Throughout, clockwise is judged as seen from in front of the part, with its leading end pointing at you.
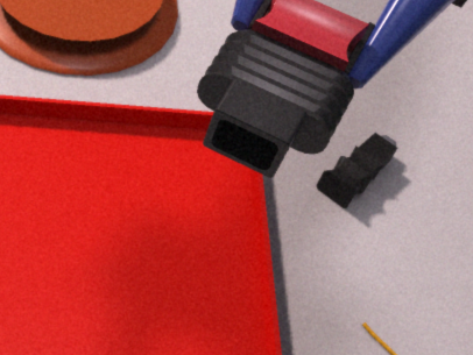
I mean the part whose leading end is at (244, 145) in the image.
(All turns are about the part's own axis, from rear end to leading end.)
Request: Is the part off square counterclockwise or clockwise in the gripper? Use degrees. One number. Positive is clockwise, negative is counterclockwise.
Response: -3
